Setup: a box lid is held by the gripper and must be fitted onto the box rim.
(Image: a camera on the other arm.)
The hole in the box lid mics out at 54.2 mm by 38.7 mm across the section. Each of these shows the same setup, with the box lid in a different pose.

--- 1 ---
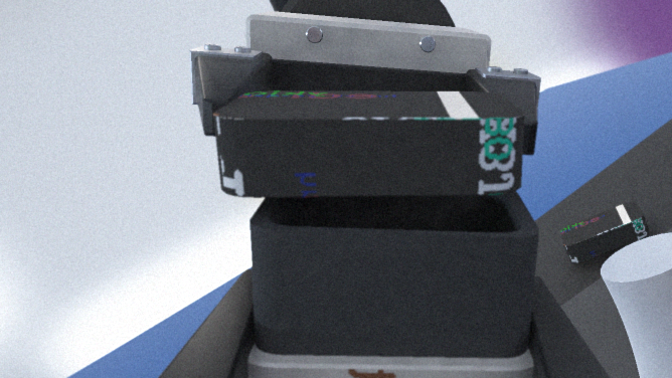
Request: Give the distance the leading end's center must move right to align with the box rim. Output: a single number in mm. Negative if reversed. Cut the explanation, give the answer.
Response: 5
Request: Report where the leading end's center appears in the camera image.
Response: (375, 171)
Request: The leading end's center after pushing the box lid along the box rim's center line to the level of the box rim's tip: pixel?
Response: (375, 194)
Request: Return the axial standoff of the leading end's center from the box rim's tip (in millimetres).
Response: 5

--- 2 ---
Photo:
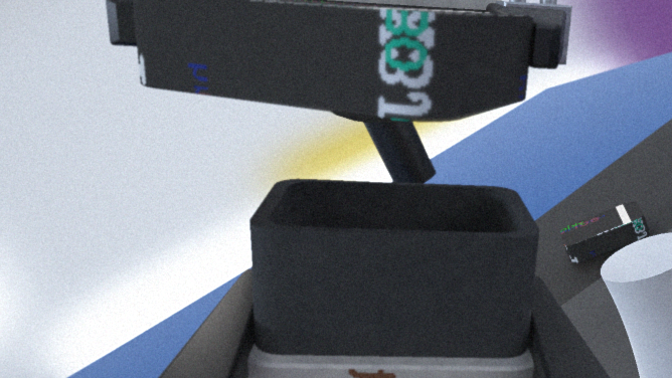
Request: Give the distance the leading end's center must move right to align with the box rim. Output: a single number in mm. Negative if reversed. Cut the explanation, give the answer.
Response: 11
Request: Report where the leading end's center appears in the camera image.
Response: (341, 91)
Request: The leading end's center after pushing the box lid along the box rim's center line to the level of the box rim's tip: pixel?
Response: (341, 222)
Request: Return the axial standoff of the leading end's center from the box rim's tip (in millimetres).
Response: 23

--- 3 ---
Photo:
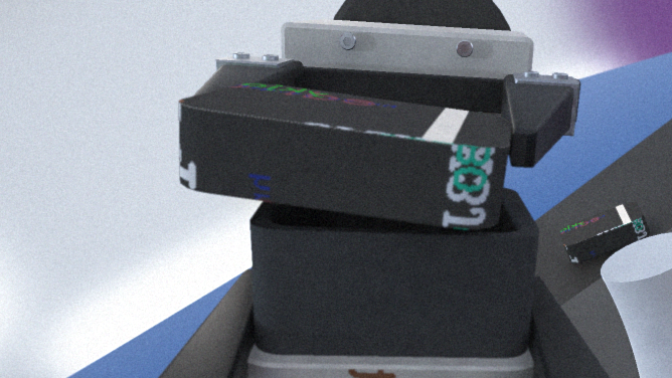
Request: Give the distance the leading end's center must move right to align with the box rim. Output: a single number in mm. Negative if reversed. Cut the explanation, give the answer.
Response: 8
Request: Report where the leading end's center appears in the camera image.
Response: (356, 183)
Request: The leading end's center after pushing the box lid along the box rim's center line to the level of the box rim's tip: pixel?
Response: (355, 206)
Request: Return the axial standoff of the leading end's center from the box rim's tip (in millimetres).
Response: 5

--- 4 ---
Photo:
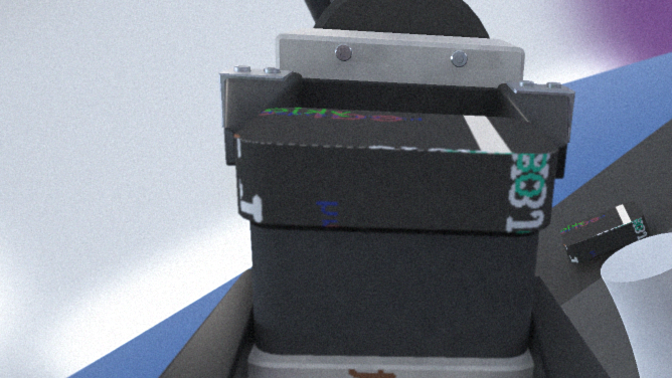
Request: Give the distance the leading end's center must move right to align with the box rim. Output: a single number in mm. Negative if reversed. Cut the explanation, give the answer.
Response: 0
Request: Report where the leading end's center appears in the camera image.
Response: (398, 198)
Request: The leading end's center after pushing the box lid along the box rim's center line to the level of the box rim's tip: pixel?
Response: (397, 204)
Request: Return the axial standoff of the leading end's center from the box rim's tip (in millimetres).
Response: 1

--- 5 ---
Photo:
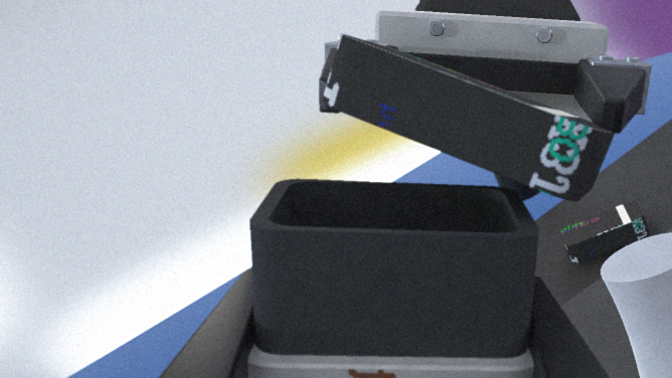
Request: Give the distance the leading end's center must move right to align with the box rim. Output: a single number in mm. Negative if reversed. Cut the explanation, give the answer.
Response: -14
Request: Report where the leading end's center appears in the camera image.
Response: (464, 147)
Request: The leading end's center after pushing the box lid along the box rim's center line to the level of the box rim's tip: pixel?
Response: (462, 188)
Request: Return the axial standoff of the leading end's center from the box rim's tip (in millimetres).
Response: 9

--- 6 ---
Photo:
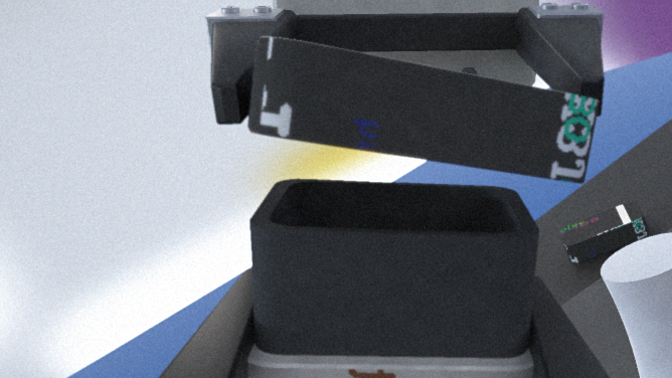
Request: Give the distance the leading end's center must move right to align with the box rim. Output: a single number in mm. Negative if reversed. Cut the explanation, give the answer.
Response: -2
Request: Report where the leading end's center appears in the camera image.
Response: (409, 154)
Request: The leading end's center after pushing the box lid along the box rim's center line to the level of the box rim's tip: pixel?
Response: (407, 219)
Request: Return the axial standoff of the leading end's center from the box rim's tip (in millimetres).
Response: 12

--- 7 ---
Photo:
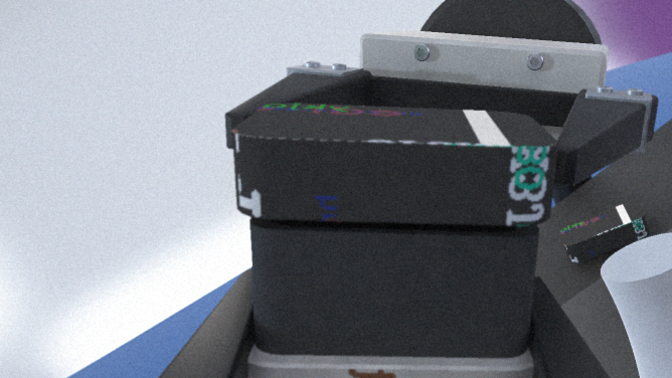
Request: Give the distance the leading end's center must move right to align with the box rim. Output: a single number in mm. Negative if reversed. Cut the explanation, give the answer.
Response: 0
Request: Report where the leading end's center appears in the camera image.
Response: (397, 193)
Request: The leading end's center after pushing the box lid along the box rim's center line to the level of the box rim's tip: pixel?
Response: (397, 205)
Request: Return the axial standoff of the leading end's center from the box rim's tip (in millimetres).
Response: 2
